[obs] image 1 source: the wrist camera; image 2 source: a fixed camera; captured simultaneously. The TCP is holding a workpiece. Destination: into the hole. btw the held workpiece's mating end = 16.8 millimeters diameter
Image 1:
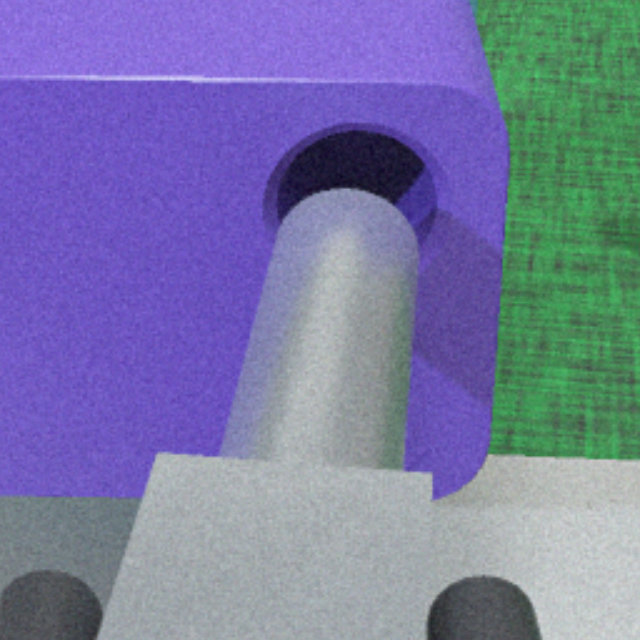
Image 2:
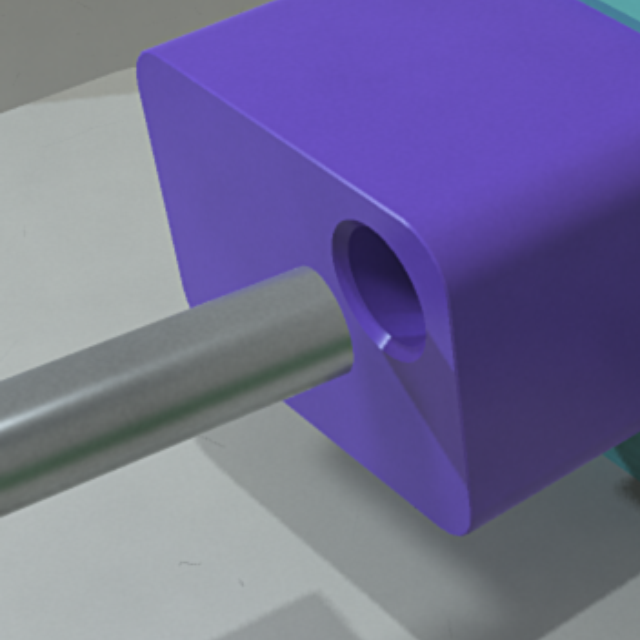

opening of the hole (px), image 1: (357, 210)
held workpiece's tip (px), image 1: (346, 255)
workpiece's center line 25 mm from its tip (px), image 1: (328, 363)
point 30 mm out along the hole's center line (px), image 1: (366, 336)
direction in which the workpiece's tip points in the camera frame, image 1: [0.12, -0.37, 0.92]
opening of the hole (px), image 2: (378, 291)
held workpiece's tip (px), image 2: (323, 320)
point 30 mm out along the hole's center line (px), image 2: (202, 379)
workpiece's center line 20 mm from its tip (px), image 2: (197, 370)
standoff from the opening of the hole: 8.8 mm
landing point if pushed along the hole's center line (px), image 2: (373, 295)
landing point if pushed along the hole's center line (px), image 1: (344, 221)
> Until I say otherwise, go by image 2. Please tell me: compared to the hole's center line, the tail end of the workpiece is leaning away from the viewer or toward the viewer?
away
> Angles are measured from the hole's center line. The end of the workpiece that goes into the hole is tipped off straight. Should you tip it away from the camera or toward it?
away
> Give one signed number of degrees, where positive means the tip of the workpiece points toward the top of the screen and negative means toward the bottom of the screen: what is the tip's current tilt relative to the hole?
-4
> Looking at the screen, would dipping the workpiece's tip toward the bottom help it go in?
No
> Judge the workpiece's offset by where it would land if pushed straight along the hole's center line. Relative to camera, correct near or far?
Near
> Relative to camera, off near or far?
Far
